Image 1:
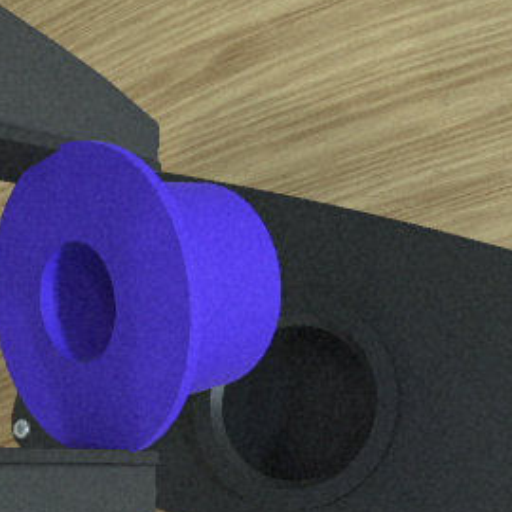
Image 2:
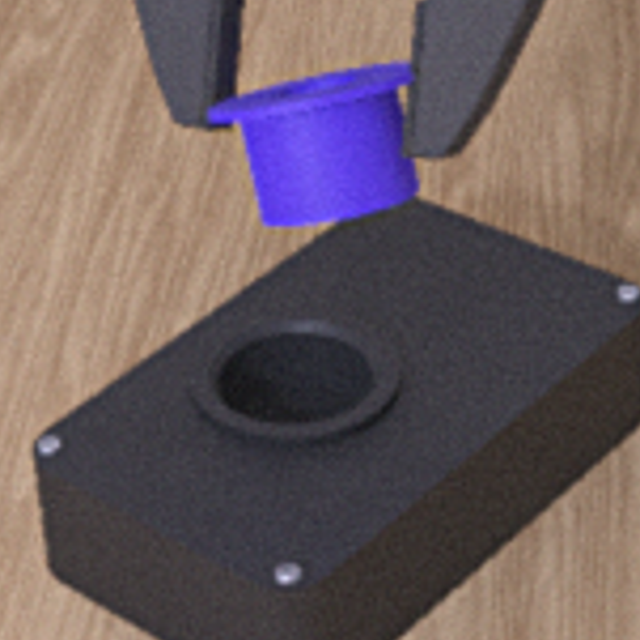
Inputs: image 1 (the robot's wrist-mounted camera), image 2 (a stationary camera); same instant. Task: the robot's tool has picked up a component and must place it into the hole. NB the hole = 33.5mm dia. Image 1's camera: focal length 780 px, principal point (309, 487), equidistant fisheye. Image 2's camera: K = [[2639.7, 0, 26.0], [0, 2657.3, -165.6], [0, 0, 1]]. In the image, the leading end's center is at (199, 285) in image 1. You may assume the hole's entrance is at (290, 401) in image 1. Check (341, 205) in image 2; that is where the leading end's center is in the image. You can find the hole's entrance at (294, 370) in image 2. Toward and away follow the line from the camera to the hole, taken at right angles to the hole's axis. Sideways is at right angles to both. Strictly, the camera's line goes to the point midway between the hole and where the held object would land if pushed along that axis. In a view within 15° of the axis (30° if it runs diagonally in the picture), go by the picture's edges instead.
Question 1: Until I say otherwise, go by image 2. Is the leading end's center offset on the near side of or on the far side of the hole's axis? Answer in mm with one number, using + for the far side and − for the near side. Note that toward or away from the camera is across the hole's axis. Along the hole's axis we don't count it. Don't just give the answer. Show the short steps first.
Image 2: leading end at (341, 205), hole at (294, 370)
Image 1: leading end at (199, 285), hole at (290, 401)
Let g be the gap along the axis, d the offset away from image 2's camera, and s the offset to the right in image 2
s ≈ 12.6 mm
In image 2 it looks 32.4 mm out along the axis: 0.81 g + 0.59 d - 0.01 s = 32.4
In image 1 it looks -12.8 mm across the axis (down is positive): 0.69 d - 0.73 s = -12.8
Solving: g = 44.0 mm, d = -5.2 mm
Final answer: -5.2
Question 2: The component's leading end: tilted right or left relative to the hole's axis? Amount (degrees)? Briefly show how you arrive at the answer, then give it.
Leading end at (341, 205)
20 mm back along its center line: (319, 110)
If it were straight, that would be at (335, 121)
The difference has a component of 14.1 px left
At about 4.91 px/mm, that's 14.1 / 4.91 = 2.9 mm
Its tail end leans asin(2.9 / 20) = 8° that way, so its leading end points right
Final answer: Right, 8°
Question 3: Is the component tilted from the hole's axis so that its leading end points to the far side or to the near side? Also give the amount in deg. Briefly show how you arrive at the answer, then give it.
If it were straight, the component would be seen about 57° from end-on
It's seen about 82° from end-on
Its tail end leans 82 - 57 = 25° to the far side, so its leading end points to the near side
Final answer: Near side, 25°
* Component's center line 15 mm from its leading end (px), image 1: (129, 294)
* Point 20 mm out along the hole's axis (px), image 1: (254, 388)
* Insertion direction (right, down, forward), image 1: [0.31, 0.01, 0.95]
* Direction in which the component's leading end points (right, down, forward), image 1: [0.58, -0.28, 0.76]
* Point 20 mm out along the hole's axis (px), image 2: (287, 292)
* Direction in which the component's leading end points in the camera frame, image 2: [0.22, 0.98, -0.01]
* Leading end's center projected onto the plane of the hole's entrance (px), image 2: (354, 382)
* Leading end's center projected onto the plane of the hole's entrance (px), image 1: (290, 337)
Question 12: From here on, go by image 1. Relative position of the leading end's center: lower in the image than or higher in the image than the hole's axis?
Higher
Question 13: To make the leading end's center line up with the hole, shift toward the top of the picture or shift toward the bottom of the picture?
Down
